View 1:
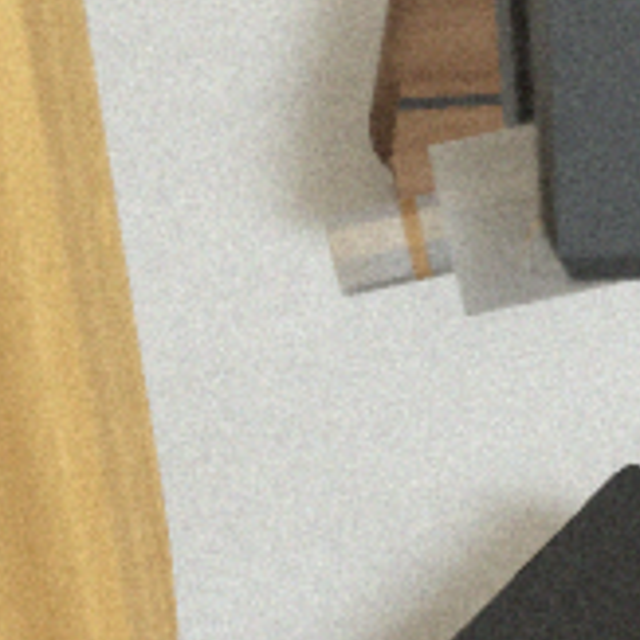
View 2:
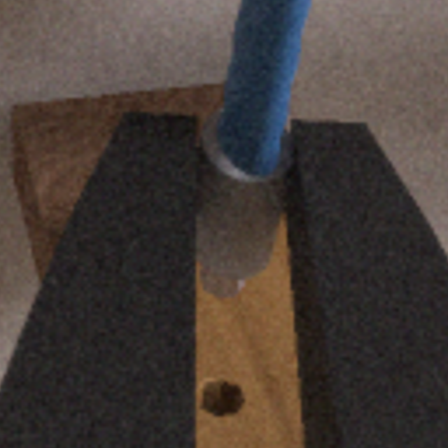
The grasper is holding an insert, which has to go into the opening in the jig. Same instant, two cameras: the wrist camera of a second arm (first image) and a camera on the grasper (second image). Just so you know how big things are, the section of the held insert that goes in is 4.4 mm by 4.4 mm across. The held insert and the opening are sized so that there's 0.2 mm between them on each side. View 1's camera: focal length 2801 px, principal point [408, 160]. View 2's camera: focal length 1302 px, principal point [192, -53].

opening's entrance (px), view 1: [104, 217]
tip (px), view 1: [334, 257]
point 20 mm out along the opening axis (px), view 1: [460, 175]
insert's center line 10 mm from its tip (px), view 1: [507, 219]
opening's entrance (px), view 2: [219, 396]
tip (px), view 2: [221, 281]
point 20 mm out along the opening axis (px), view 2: [238, 254]
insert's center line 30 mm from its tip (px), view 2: [262, 64]
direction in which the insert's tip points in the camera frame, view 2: [-0.11, 0.80, 0.58]
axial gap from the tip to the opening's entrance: 12.5 mm
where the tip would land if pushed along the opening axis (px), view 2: [211, 366]
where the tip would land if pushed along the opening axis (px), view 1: [114, 283]
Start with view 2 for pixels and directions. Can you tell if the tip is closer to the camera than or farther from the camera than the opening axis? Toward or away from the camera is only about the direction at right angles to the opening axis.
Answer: farther
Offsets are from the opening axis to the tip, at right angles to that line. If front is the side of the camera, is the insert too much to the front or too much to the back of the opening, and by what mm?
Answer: Too much to the back, 3.9 mm.
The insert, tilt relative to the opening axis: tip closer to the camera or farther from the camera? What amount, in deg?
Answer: farther, 6 degrees
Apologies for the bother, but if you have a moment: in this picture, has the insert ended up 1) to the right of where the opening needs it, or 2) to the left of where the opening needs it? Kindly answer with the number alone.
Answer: 2
